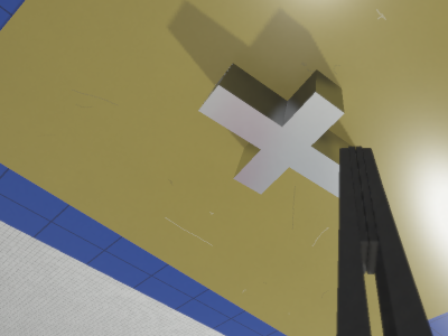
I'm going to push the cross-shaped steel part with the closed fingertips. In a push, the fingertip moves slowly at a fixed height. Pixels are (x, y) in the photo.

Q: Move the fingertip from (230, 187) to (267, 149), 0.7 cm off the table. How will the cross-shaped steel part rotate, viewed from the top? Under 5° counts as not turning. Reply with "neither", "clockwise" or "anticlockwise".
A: neither
